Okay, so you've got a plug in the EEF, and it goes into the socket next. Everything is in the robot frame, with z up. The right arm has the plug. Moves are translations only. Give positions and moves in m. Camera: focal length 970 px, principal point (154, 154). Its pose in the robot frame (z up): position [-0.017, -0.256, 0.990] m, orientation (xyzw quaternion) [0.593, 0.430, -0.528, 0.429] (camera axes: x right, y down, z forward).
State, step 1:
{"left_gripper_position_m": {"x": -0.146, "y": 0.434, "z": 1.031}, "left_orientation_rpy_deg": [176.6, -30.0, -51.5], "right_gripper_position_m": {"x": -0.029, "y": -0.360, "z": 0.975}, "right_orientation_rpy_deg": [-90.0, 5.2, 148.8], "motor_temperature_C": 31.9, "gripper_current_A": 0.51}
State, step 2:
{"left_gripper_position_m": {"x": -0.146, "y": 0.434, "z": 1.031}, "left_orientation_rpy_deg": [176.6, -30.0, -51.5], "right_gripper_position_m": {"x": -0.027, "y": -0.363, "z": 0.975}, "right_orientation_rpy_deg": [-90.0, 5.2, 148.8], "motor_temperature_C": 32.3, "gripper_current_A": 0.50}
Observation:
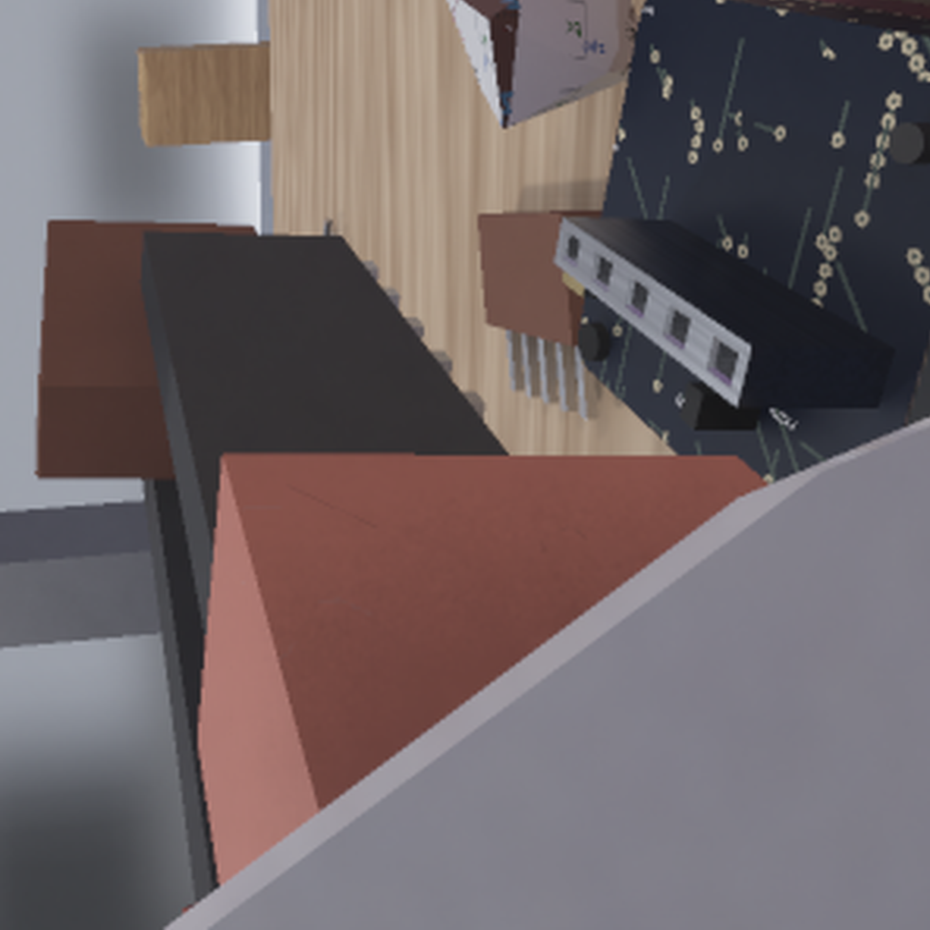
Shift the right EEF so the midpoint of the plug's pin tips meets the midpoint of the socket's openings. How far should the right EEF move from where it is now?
{"x": -0.003, "y": -0.008, "z": -0.030}
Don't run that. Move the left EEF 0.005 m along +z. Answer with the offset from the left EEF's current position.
{"x": 0.000, "y": 0.000, "z": 0.005}
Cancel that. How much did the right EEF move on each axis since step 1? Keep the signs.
{"x": 0.002, "y": -0.003, "z": 0.000}
